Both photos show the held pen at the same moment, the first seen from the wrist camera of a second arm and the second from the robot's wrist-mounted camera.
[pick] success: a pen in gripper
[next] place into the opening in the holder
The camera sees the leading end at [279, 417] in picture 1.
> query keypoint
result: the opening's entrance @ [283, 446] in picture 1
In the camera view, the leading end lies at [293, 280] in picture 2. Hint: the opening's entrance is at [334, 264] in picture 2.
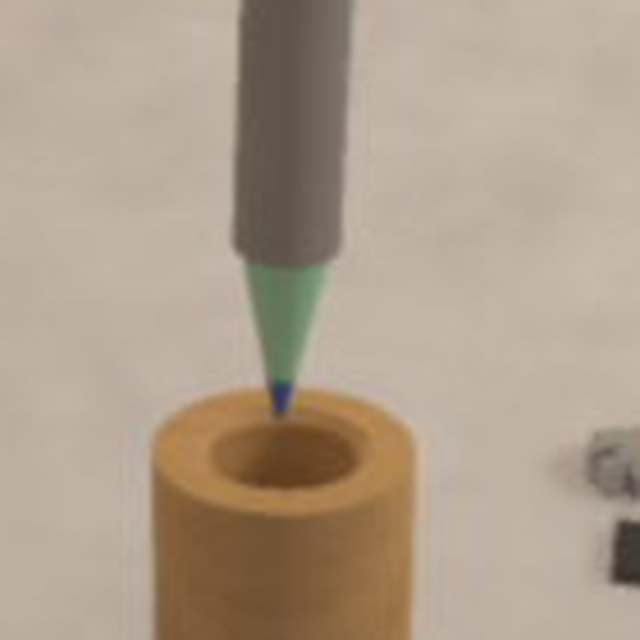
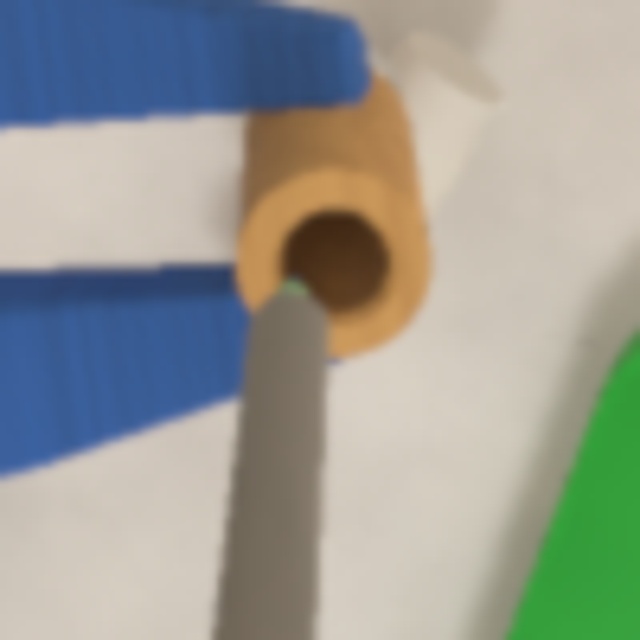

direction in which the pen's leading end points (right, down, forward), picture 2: [0.03, -0.19, 0.98]
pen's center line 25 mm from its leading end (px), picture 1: [293, 76]
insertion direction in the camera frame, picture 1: [0.00, 0.97, 0.22]
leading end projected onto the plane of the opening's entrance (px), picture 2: [293, 266]
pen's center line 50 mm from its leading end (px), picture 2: [274, 507]

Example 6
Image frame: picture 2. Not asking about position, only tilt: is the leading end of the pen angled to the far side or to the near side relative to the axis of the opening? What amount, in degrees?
near side, 2 deg
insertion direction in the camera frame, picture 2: [0.00, -0.16, 0.99]
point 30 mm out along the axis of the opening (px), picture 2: [339, 374]
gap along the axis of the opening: 4.3 mm

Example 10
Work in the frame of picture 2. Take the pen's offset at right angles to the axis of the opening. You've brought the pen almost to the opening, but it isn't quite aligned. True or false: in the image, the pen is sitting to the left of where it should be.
True
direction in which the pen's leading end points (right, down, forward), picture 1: [-0.03, 0.97, 0.26]

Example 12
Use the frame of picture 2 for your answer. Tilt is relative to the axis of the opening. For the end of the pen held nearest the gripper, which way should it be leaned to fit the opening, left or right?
right
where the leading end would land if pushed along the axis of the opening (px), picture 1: [278, 473]
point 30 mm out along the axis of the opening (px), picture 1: [286, 44]

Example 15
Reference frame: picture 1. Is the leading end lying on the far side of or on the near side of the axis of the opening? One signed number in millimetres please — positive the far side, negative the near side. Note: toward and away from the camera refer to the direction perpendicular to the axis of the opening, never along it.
-4.0
